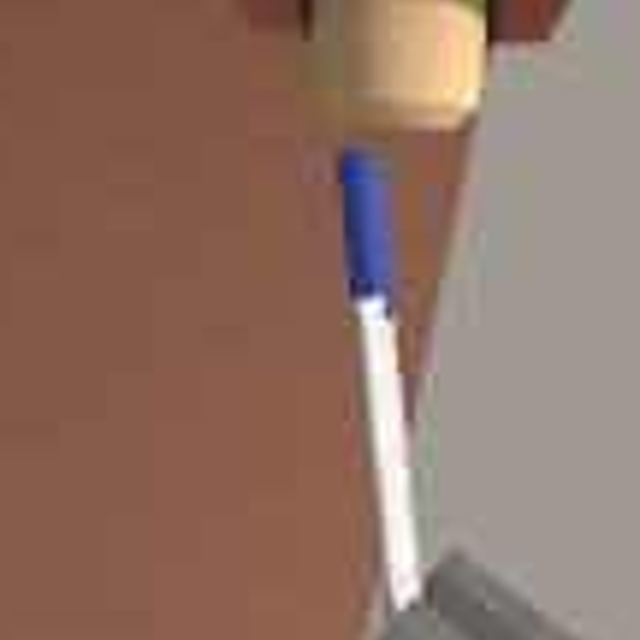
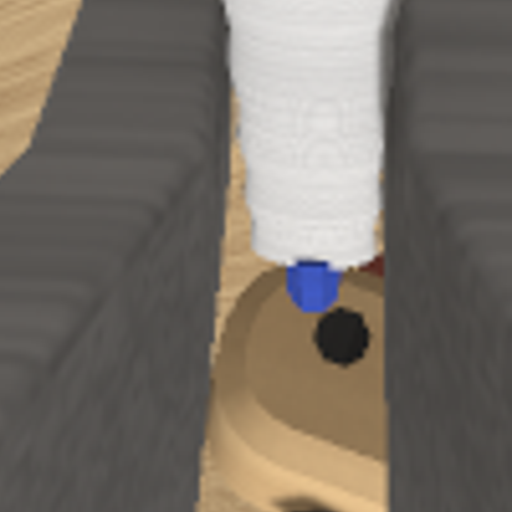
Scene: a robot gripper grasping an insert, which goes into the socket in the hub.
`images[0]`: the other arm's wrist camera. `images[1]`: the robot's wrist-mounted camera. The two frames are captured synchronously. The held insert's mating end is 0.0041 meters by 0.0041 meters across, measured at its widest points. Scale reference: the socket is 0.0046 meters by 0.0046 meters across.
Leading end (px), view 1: (357, 152)
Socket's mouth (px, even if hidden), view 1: (374, 118)
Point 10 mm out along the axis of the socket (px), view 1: (368, 214)
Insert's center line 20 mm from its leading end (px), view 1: (375, 336)
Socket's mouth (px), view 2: (342, 336)
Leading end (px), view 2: (314, 286)
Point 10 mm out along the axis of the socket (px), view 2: (356, 295)
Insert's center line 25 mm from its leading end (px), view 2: (313, 215)
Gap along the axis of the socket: 3.9 mm
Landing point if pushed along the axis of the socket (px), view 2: (309, 302)
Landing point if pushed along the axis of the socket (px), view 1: (359, 116)
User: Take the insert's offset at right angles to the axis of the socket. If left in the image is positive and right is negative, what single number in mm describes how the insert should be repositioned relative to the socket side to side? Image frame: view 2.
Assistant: -3.4 mm
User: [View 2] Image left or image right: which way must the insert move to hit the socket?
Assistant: Image right
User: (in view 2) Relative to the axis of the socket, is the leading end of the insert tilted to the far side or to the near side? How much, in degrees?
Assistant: 9° to the far side
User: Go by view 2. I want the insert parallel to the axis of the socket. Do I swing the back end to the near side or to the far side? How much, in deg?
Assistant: 9° to the far side
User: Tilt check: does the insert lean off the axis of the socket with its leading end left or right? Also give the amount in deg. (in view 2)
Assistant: 3° right
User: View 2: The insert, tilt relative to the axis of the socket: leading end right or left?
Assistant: Right
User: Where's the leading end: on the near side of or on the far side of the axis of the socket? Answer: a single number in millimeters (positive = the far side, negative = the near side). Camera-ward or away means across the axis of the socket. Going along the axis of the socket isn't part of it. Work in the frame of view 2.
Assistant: 1.7
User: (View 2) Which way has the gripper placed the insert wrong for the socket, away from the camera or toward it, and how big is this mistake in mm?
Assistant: Away from the camera, 1.7 mm.
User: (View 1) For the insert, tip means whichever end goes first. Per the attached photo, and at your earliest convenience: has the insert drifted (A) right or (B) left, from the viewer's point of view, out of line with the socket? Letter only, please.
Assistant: B
